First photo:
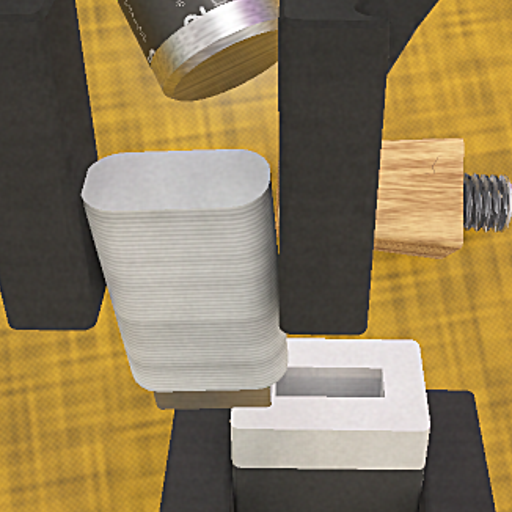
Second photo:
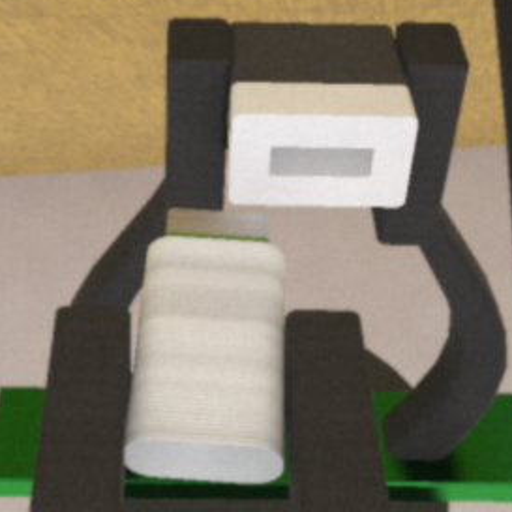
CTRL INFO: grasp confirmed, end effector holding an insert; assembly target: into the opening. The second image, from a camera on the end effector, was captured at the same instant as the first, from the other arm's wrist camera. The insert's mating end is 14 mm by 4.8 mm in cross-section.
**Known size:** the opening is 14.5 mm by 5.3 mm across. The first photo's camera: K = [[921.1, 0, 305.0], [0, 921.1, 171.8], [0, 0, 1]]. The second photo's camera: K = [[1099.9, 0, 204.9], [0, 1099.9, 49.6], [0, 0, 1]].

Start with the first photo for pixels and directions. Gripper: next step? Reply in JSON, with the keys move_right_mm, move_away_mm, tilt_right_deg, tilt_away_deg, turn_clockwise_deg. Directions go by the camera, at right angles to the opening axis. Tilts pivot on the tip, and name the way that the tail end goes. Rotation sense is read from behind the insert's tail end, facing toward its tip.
{"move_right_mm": 14.5, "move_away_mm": 6.4, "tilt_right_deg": 4, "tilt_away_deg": 8, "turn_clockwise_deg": 0}

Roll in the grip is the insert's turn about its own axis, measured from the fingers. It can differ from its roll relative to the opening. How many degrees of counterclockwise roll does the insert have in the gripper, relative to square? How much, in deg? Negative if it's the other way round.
0
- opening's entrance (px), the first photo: (329, 381)
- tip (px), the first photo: (216, 392)
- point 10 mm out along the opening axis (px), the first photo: (331, 326)
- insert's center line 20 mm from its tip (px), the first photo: (196, 285)
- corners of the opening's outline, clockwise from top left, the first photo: (275, 366), (382, 368), (385, 397), (274, 396)
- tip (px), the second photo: (218, 221)
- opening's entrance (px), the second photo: (321, 162)
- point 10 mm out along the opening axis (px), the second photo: (328, 209)
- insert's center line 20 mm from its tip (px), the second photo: (210, 344)
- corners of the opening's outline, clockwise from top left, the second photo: (270, 146), (374, 148), (370, 177), (268, 175)
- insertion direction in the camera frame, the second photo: [-0.01, -0.55, 0.83]
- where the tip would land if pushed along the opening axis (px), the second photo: (217, 197)
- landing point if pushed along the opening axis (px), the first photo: (217, 420)

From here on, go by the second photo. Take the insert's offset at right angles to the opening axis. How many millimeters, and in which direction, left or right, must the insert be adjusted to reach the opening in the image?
15.0 mm, right
